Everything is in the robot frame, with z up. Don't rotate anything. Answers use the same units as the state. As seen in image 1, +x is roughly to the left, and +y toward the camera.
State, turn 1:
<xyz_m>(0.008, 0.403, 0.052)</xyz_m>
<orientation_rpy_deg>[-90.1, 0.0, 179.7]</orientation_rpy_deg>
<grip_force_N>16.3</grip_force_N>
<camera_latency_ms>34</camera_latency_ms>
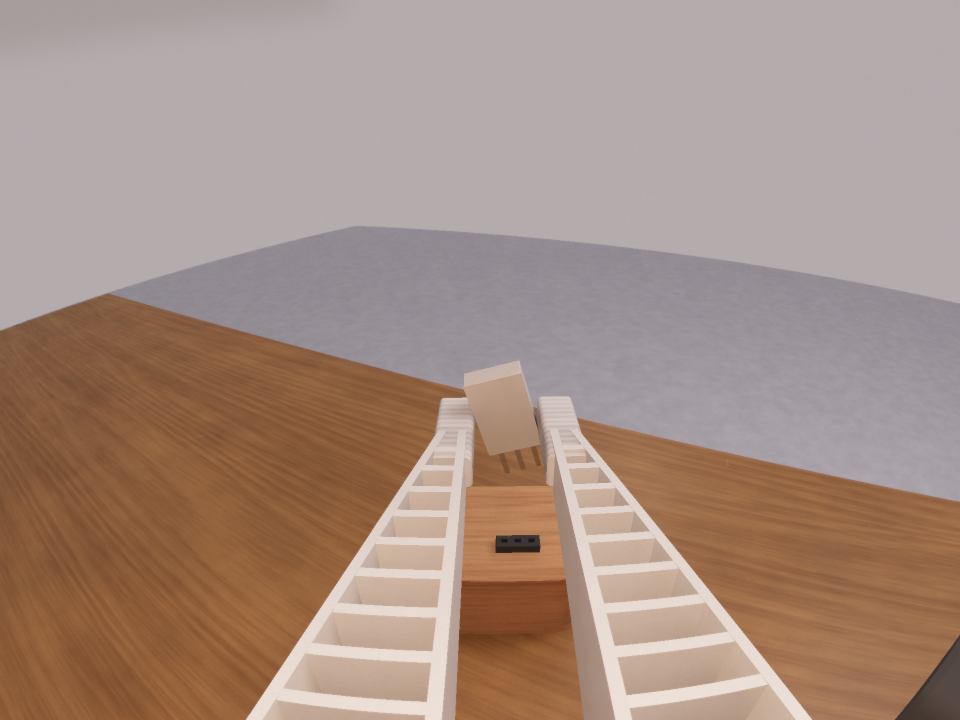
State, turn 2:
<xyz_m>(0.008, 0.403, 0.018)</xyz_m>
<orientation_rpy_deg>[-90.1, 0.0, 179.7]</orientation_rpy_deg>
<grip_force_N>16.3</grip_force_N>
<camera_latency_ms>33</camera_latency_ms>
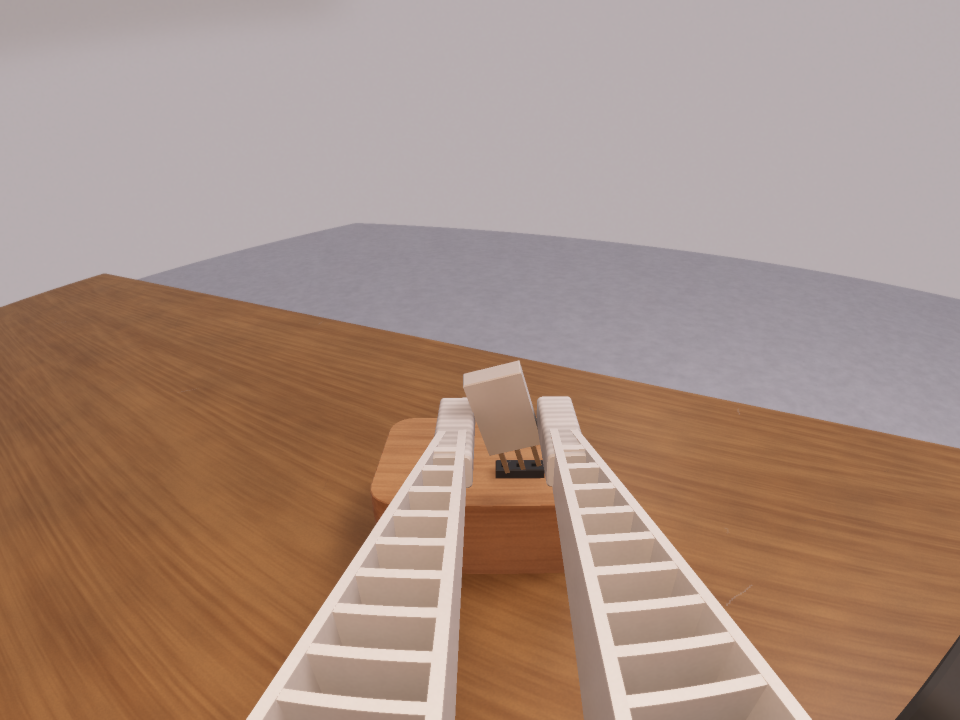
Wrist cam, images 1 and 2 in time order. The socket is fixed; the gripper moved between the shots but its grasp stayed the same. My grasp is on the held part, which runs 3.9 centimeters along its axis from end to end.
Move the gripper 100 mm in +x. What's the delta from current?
(0.100, 0.000, 0.000)
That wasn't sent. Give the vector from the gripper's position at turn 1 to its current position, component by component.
(0.000, 0.000, -0.034)
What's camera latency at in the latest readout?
33 ms
